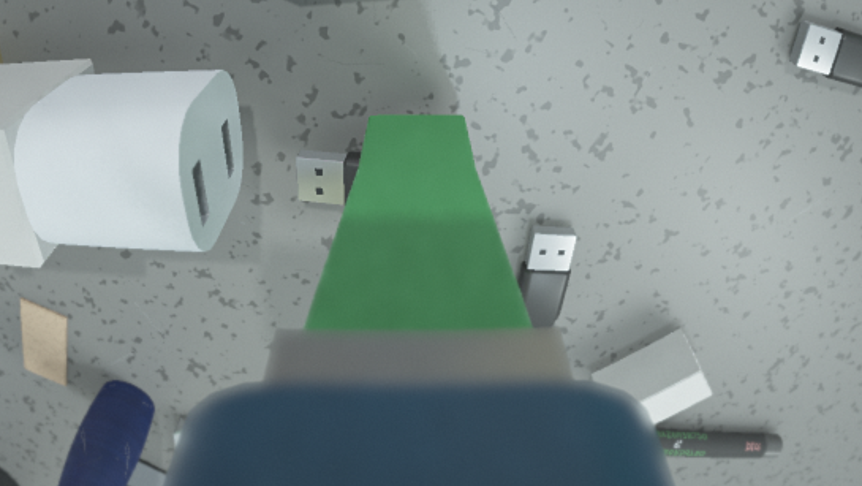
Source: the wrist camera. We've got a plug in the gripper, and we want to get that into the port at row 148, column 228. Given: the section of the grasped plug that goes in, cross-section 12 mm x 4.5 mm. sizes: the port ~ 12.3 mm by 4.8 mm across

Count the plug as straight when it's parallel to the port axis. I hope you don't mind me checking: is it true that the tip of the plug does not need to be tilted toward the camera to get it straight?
No
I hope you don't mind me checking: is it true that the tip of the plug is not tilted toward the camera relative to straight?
Yes
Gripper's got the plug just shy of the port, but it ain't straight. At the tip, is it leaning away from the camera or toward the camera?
Away
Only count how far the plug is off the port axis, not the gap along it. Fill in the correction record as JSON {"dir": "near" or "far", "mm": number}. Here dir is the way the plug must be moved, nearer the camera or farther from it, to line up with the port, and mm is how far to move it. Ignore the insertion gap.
{"dir": "near", "mm": 23.6}
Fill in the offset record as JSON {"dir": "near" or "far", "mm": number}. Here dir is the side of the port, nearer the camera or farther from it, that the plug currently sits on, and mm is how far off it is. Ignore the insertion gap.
{"dir": "far", "mm": 23.6}
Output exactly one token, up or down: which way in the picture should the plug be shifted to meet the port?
up
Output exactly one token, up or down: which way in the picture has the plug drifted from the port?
down
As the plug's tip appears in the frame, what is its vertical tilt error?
Tip tilted up
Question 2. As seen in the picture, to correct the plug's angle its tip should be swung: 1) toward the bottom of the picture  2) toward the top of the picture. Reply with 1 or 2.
1
